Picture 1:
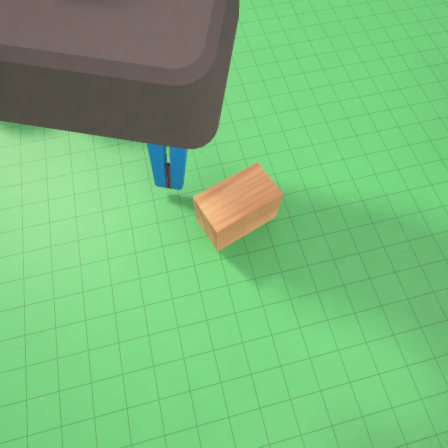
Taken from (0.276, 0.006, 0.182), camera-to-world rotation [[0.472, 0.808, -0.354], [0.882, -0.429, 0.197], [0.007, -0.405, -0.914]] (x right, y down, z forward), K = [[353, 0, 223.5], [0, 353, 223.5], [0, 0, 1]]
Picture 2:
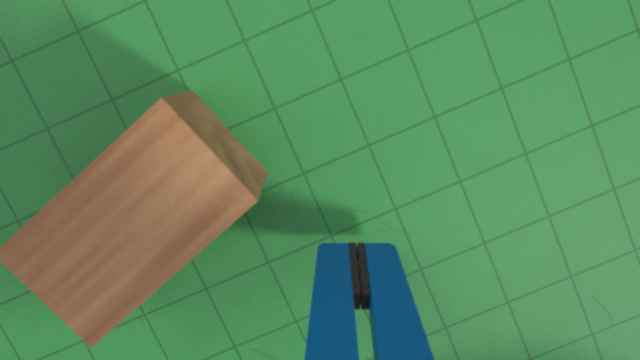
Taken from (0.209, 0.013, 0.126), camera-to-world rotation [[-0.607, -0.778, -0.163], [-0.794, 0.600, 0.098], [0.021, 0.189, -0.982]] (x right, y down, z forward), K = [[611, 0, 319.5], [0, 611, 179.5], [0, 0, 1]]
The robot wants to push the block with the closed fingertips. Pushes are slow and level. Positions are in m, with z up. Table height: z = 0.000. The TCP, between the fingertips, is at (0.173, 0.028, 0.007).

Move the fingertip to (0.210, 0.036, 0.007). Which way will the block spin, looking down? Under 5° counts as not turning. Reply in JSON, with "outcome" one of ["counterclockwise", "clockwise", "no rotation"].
{"outcome": "counterclockwise"}
